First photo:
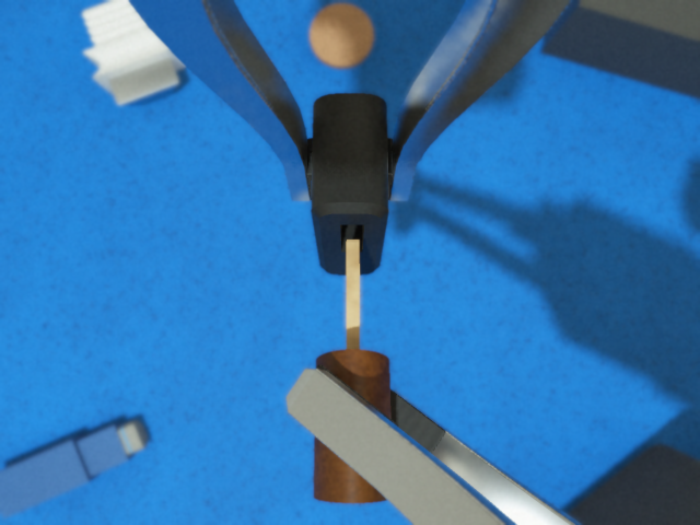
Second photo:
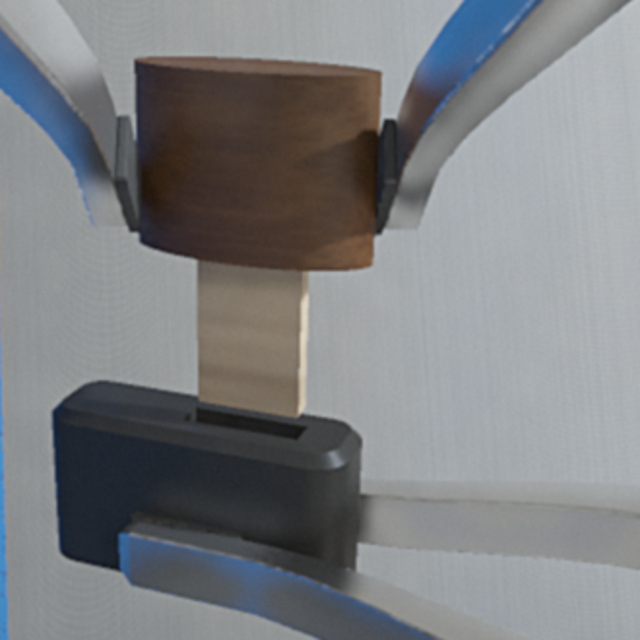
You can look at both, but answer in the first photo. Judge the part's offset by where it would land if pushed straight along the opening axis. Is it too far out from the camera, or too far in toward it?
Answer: Too far in toward the camera, 0.8 mm.
